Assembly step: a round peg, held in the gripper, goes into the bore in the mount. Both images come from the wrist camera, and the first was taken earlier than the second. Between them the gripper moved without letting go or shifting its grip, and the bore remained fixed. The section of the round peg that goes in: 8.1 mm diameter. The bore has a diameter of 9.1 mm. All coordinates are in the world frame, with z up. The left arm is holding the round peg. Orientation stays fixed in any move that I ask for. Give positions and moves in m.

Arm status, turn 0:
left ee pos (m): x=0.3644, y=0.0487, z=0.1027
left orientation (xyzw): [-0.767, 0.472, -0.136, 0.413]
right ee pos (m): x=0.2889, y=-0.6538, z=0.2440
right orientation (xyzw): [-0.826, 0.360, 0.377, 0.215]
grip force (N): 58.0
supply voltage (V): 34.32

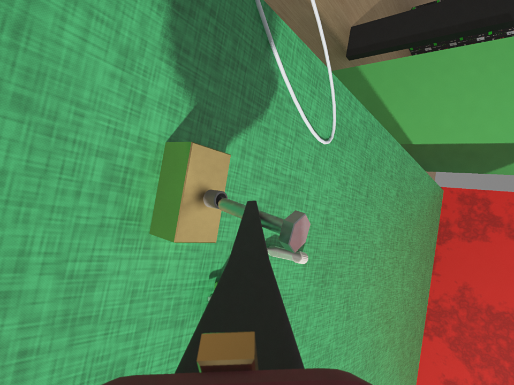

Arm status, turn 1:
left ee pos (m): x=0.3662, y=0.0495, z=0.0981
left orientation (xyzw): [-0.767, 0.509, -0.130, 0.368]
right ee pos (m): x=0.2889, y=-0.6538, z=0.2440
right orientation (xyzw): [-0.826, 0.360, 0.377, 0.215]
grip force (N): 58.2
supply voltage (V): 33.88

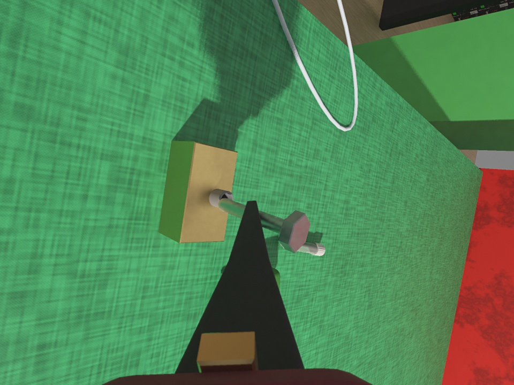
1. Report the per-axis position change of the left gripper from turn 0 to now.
x=0.0018, y=0.0008, z=-0.0046

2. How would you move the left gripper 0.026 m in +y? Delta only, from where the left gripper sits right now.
x=0.0000, y=0.0260, z=0.0000

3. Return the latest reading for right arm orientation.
[-0.826, 0.360, 0.377, 0.215]

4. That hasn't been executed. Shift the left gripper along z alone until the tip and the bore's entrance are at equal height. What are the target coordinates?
x=0.3662, y=0.0495, z=0.0959
